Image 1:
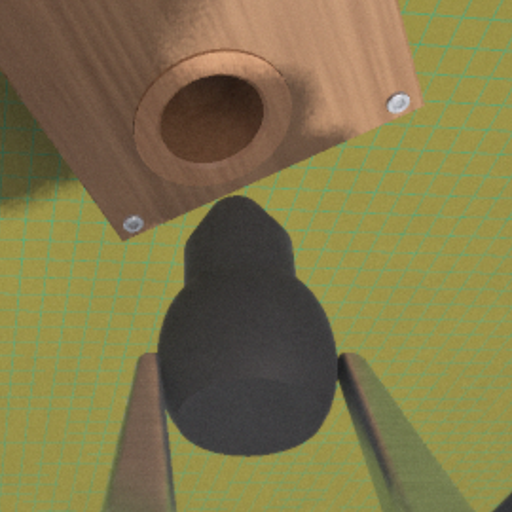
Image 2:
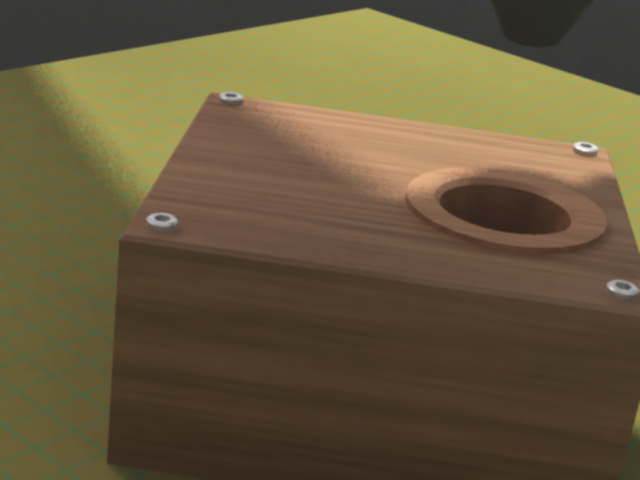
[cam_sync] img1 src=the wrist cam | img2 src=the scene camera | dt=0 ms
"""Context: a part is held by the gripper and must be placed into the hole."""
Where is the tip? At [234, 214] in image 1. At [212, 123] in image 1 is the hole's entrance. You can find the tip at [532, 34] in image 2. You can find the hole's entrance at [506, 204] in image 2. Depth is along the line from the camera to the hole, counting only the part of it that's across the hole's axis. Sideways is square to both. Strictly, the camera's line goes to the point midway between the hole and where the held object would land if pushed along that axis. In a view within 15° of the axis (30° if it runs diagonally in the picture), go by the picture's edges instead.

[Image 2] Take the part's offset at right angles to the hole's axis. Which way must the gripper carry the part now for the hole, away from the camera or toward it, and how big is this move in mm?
Away from the camera, 1.0 mm.
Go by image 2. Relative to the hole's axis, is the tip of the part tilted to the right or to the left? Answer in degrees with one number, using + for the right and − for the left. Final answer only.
1
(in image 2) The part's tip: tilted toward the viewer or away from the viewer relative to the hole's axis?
Away
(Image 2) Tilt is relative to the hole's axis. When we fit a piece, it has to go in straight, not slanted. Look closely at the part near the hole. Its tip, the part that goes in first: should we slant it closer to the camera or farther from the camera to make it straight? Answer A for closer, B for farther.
A
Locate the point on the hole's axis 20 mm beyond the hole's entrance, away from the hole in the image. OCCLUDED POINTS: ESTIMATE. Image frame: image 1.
[230, 180]
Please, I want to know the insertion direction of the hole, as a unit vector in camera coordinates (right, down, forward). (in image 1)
[-0.08, -0.76, 0.64]
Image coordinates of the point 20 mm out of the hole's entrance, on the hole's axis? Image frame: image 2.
[526, 97]
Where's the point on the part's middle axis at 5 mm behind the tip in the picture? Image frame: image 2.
[536, 6]
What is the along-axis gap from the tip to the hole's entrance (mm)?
31.2 mm
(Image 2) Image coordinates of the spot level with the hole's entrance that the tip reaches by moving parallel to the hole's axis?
[500, 205]
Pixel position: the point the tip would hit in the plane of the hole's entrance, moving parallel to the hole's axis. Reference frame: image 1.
[206, 122]
